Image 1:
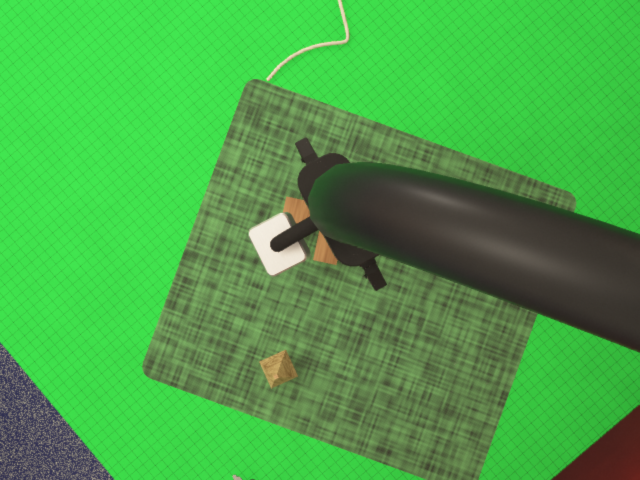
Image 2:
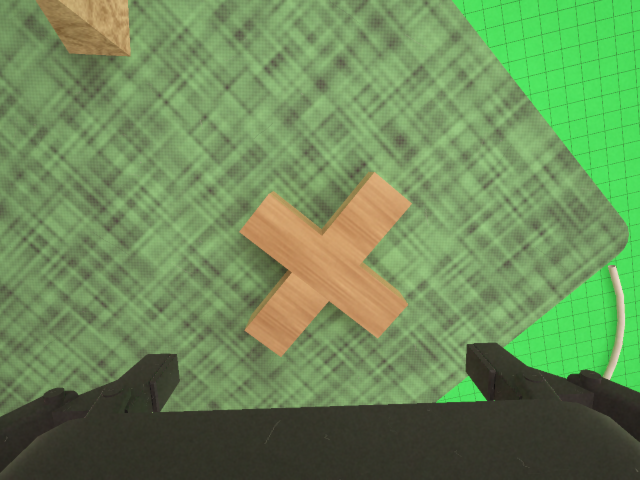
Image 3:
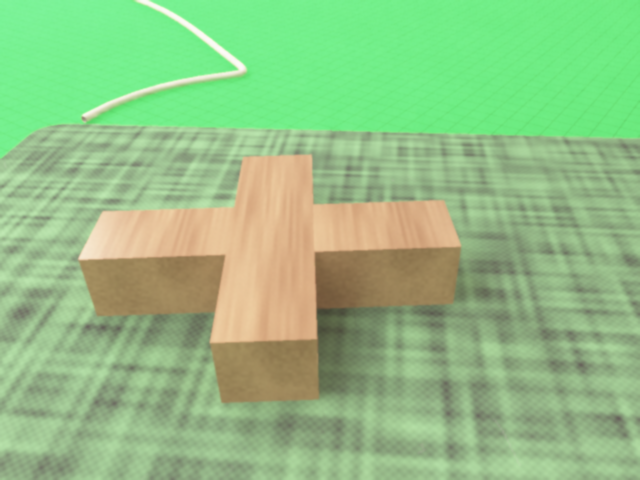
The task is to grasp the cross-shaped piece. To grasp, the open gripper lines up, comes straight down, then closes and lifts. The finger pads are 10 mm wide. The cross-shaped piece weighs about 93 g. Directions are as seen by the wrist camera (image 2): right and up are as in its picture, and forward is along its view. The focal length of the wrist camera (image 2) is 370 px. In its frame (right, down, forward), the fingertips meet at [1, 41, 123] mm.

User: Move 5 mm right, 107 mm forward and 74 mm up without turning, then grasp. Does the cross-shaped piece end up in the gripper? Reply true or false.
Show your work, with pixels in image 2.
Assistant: Open fingertips: [252, 188] and [405, 183]
Their height above the table: 14 mm
Way in: clear.
The fingers overlap it by 11 mm from their tips.
They meet a corner or a slope.
That's too steep for friction to hold.
Answer: false

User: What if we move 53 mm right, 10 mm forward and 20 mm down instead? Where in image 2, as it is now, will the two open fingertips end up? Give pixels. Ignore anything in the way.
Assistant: [336, 413] and [600, 404]

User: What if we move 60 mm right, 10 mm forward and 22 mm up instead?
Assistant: [356, 296] and [621, 287]
